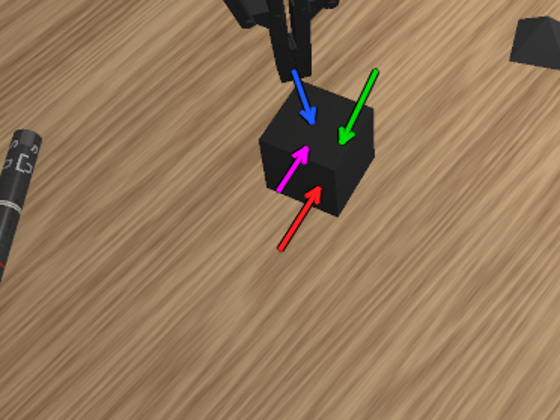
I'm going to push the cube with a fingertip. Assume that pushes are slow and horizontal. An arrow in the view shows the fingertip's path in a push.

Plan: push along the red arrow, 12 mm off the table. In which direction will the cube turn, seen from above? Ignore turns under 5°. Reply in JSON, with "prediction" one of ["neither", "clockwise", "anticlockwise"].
{"prediction": "anticlockwise"}
